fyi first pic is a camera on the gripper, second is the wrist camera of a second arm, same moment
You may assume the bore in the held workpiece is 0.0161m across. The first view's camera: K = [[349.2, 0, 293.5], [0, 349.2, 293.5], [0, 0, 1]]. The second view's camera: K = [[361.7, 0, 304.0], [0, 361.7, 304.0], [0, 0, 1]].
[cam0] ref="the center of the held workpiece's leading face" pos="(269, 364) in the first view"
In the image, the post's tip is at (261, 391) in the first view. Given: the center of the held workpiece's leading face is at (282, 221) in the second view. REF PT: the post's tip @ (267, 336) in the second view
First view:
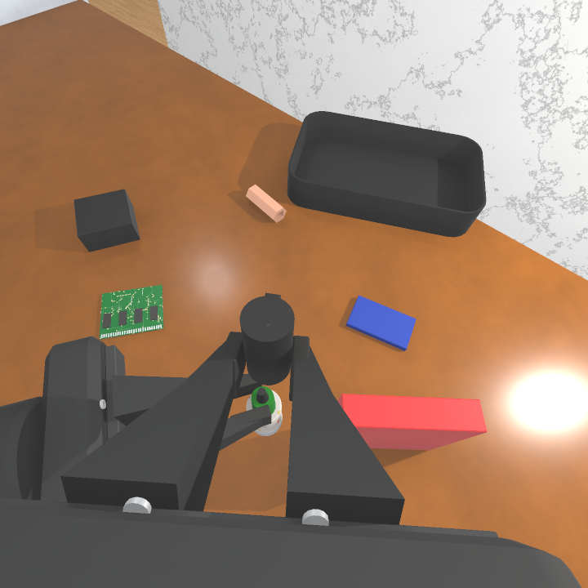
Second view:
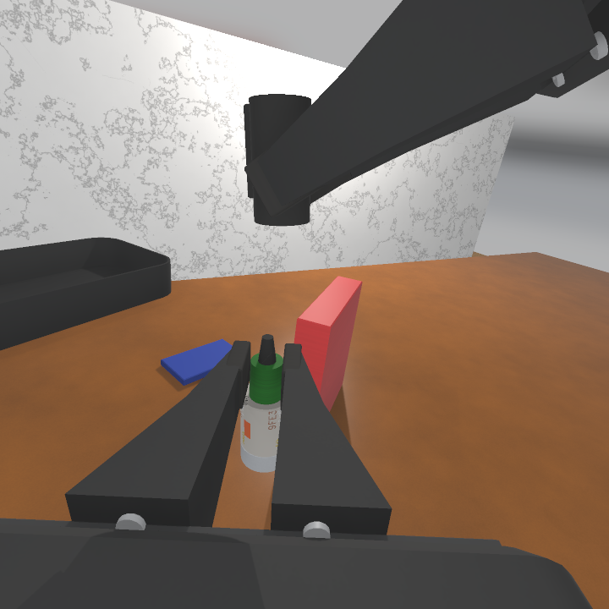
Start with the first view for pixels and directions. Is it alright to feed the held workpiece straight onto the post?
Not yet. Swing the held workpiece's back end 3 degrees to the near side, pivoting on its leading end. Shift the held workpiece 5 mm left and 3 mm to the far side. Then push it straight on.
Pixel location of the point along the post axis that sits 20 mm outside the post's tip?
(259, 379)
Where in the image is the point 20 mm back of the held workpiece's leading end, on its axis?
(268, 343)
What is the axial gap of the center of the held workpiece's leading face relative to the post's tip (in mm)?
45 mm
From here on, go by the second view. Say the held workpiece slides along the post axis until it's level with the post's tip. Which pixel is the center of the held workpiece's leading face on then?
(278, 331)
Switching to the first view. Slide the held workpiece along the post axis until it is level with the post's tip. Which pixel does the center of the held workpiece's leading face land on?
(271, 395)
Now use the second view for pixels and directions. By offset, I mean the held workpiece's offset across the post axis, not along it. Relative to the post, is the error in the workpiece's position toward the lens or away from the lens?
Away from the lens
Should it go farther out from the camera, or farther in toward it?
Farther in toward the camera, 5 mm.
